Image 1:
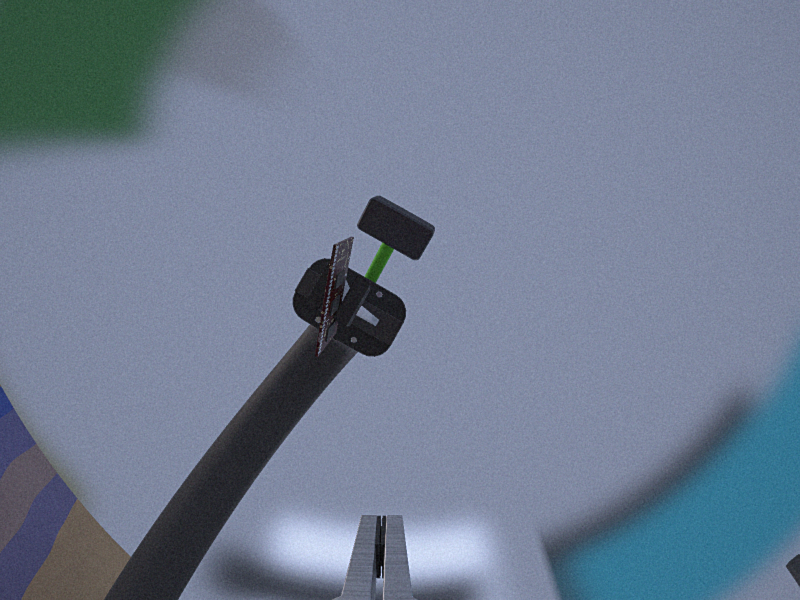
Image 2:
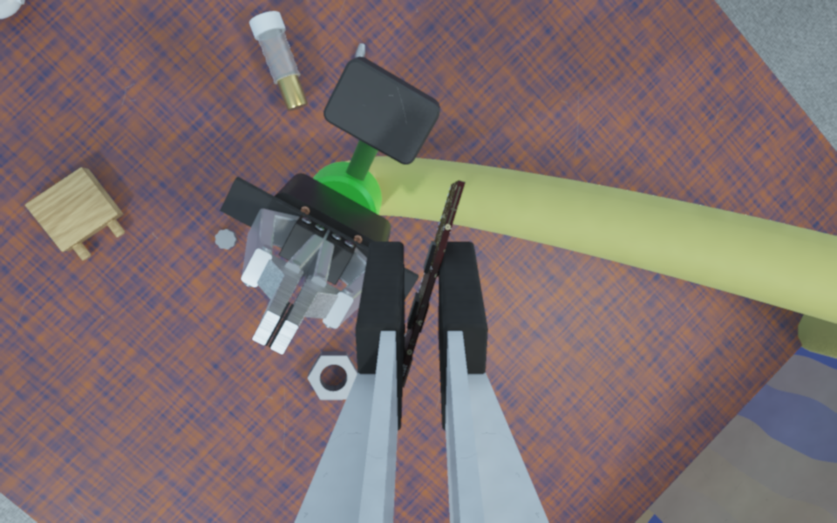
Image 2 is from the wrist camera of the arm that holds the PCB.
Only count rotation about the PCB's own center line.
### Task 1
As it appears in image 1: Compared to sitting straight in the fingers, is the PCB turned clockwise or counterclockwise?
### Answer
counterclockwise
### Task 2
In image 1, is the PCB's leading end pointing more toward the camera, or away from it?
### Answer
toward
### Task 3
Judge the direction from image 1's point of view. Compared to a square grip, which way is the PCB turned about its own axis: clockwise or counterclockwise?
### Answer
counterclockwise
